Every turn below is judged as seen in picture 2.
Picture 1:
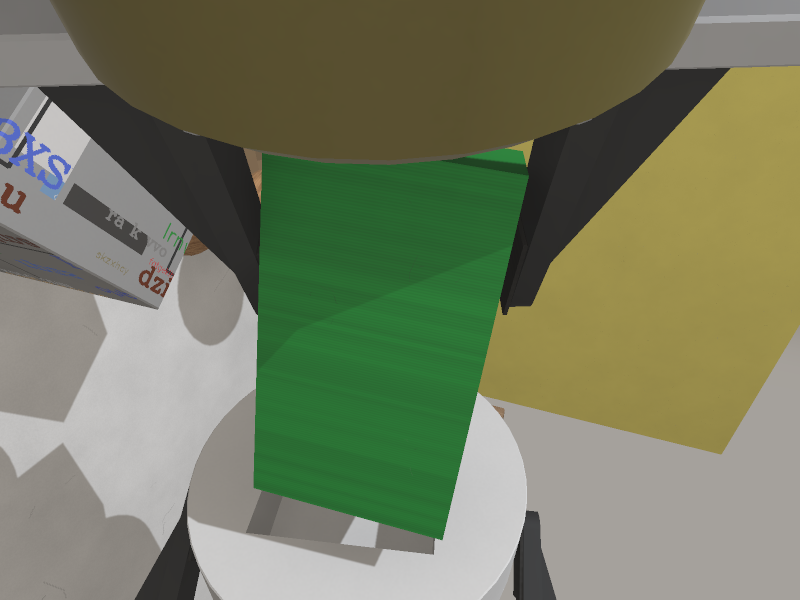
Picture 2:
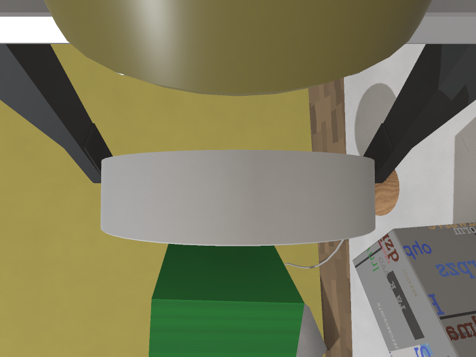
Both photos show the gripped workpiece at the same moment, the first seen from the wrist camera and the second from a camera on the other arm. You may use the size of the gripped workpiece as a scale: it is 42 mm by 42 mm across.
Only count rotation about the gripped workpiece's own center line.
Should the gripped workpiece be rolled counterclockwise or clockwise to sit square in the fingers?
Clockwise
